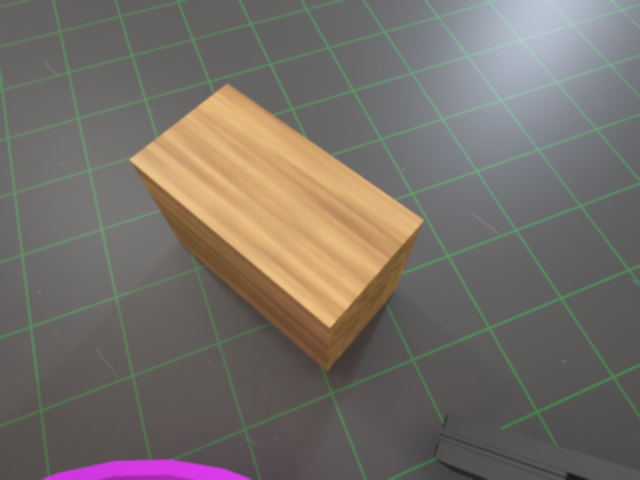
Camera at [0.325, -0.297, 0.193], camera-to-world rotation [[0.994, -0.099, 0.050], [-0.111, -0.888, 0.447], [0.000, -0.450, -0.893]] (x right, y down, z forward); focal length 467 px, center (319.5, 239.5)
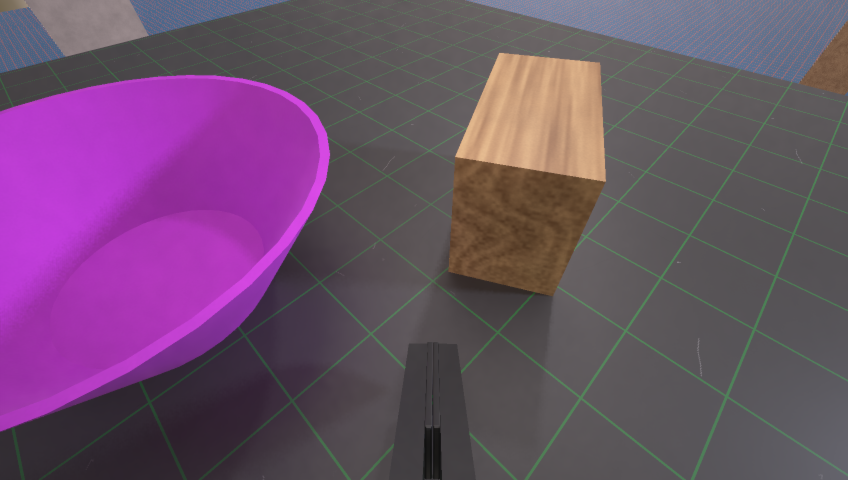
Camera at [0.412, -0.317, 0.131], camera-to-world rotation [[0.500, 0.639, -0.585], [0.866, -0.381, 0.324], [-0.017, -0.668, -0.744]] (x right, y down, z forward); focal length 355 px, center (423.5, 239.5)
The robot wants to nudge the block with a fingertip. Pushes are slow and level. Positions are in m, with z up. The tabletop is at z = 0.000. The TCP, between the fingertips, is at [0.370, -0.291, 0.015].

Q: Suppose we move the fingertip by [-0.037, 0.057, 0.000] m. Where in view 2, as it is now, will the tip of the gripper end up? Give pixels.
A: [499, 228]

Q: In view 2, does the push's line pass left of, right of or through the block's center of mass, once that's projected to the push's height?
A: Through it

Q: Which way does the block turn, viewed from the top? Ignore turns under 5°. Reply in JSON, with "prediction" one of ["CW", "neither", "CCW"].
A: {"prediction": "neither"}

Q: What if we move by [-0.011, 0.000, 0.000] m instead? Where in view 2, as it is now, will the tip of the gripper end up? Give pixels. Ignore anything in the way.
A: [416, 334]
